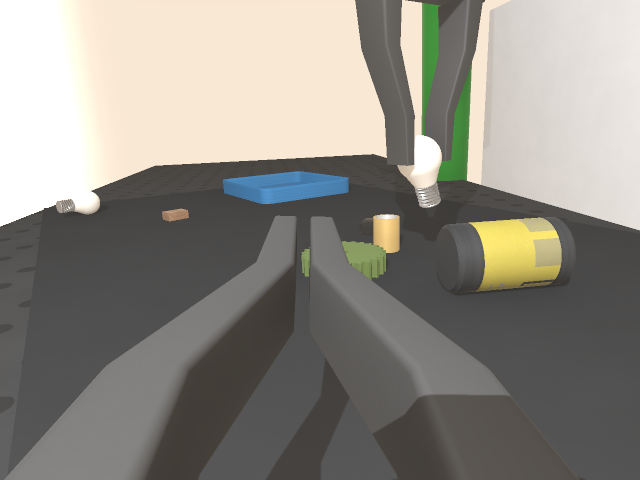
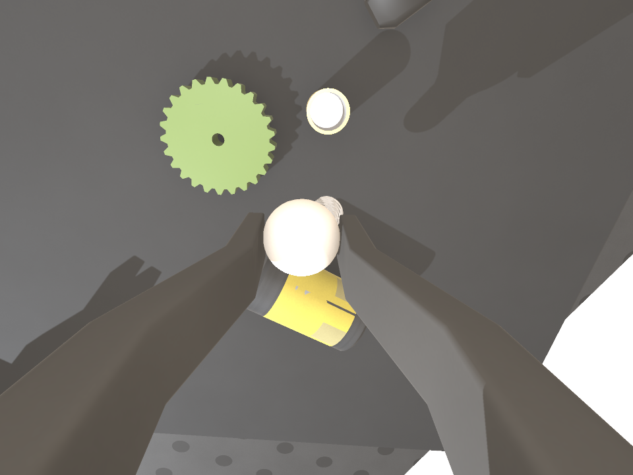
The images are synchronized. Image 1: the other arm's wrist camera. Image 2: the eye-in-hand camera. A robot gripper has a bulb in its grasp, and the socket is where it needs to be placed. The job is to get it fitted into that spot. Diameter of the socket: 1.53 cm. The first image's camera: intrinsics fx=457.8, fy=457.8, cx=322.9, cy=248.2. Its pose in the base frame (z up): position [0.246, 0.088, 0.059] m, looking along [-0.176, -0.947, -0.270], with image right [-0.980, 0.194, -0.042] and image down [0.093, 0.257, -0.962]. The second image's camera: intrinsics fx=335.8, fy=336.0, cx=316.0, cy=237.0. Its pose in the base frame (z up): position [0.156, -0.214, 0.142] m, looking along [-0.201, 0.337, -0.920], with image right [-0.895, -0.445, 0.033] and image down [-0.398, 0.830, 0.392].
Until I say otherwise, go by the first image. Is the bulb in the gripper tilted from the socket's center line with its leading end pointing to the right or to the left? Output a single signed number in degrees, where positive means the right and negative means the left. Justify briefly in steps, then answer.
Leading end at (430, 202)
30 mm back along its center line: (419, 158)
If it were straight, that would be at (431, 153)
The difference has a component of 12.6 px to the left
At about 1.7 px/mm, that's 12.6 / 1.7 = 7.4 mm
Its back end leans asin(7.4 / 30) = 14° that way, so its leading end points to the right
So: 14

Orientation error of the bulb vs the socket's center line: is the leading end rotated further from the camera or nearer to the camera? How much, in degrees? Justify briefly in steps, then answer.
If it were straight, the bulb would be seen about 80° from end-on
It's seen about 64° from end-on
Its back end leans 80 - 64 = 16° nearer to the camera, so its leading end points further from the camera
So: Further, 16 deg

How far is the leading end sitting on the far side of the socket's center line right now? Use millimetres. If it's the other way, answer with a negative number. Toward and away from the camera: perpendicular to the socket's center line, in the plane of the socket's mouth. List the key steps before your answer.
Leading end at (430, 202), socket at (386, 216)
Gap along the axis ≈ 14.6 mm
Pushed straight in, it lands at (429, 225)
Its miss has a component of 8.6 px nearer to the camera
Scale that way ≈ 0.32 px/mm
Offset = 8.6 / 0.32 = 26.9 mm
So: -26.9

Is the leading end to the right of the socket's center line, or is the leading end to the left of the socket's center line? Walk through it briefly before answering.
Leading end at (430, 202), socket at (386, 216)
Gap along the axis ≈ 14.6 mm
Pushed straight in, it lands at (429, 225)
Its miss has a component of 43.3 px to the right
Scale that way ≈ 1.52 px/mm
Offset = 43.3 / 1.52 = 28.5 mm
So: Right

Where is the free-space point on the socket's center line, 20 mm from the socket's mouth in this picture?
(386, 188)

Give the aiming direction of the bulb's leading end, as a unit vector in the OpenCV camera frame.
[0.33, 0.83, 0.46]

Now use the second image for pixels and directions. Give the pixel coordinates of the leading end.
(328, 211)

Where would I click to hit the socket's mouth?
(328, 111)

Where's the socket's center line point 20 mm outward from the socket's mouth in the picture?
(331, 114)

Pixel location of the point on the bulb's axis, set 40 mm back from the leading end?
(290, 248)

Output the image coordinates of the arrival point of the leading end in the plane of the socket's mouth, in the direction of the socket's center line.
(326, 201)

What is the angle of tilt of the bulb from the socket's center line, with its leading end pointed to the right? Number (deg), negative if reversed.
21

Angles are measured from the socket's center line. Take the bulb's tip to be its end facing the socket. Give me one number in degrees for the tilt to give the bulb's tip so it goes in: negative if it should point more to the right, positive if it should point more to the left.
+21°

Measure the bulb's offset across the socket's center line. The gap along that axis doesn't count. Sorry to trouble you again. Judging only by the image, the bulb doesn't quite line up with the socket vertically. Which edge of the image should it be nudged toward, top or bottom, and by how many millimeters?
Top, 39.0 mm
